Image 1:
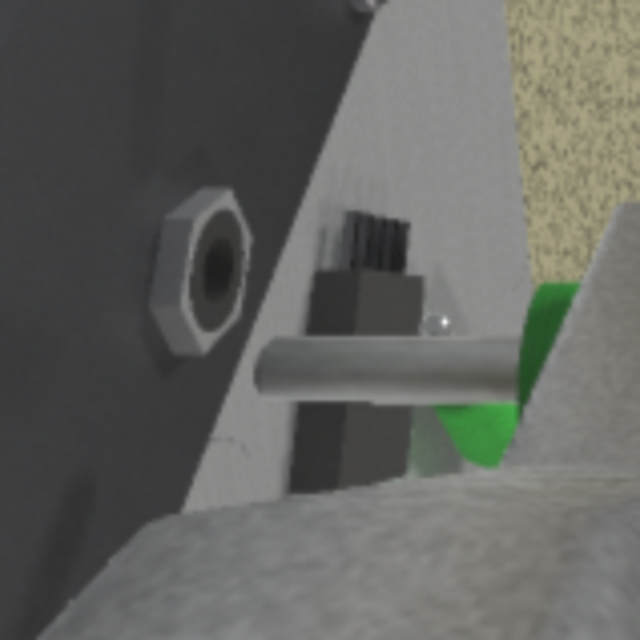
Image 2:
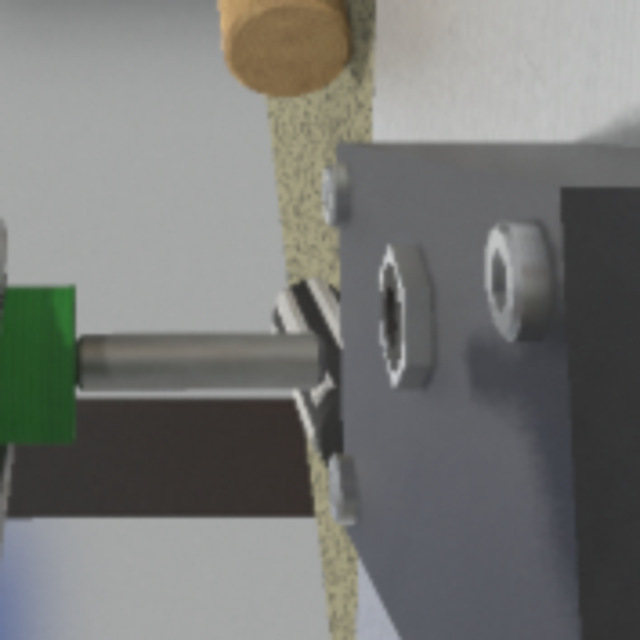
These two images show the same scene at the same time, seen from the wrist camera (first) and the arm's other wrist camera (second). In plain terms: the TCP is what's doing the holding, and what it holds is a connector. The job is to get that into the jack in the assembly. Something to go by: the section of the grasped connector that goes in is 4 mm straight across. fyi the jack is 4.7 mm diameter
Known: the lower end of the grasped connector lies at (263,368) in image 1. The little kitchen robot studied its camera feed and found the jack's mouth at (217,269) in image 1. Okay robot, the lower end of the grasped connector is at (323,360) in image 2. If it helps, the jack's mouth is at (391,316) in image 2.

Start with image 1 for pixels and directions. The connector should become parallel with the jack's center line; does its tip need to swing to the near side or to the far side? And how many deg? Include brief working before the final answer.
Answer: If it were straight, the connector would be seen about 68° from end-on
It's seen about 67° from end-on
Its rear end leans 68 - 67 = 1° to the near side, so its tip points to the far side
So: near side, 1 degree

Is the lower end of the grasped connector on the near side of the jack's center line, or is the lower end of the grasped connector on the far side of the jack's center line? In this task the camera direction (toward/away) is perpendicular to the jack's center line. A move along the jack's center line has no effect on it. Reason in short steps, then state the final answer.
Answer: Image 1: tip at (263,368), jack at (217,269)
Image 2: tip at (323,360), jack at (391,316)
Let g be the gap along the axis, d the offset away from image 1's camera, and s the offset downward in image 1
s ≈ 6.3 mm
In image 1 it looks 3.4 mm out along the axis: 0.92 g + 0.4 d - 0.01 s = 3.4
In image 2 it looks 3.0 mm across the axis (down is positive): -0.9 d - 0.44 s = 3.0
Solving: g = 6.6 mm, d = -6.4 mm
So: near side
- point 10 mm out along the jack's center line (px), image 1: (360,270)
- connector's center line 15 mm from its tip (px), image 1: (493,369)
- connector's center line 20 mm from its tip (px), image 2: (46,363)
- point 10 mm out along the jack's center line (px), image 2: (264,316)
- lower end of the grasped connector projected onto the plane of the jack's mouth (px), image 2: (415,360)
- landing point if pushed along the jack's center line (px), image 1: (161,368)

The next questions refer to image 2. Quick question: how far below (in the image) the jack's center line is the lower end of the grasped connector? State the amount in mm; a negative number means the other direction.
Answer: 3.2

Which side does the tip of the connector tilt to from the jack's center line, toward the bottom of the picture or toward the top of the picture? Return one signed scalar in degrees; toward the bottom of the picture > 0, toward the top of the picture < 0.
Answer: 0
